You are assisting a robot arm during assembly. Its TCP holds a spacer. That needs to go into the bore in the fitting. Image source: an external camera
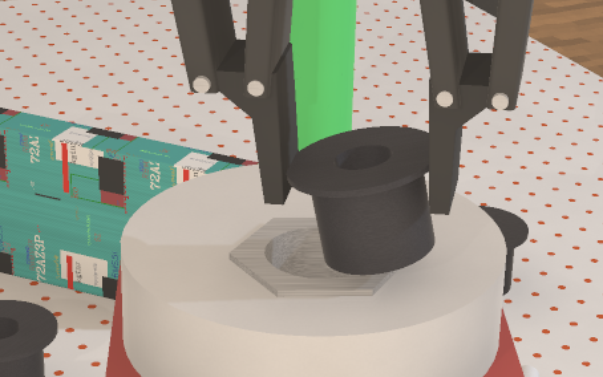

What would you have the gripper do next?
Tilt the spacer's top 12° to the right, pivoting on its leading end. Shift the spacer 17.3 mm to the left and 6.3 mm away from the viewer. Then guide it straight in.
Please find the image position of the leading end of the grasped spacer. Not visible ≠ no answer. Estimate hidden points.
(379, 248)
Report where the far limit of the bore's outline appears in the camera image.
(322, 227)
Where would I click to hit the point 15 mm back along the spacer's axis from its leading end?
(371, 202)
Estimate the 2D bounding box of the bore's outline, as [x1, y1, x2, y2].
[264, 227, 376, 278]
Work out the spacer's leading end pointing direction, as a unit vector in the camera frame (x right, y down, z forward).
[0.12, 0.90, 0.42]
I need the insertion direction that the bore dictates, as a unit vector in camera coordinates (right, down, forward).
[-0.09, 0.91, 0.41]
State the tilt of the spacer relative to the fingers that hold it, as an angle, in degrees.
9
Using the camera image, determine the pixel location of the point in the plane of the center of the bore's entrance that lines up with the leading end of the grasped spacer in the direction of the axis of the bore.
(378, 264)
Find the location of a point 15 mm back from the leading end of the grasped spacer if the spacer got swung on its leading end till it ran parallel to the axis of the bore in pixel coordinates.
(381, 202)
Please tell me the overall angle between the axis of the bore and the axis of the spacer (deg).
12
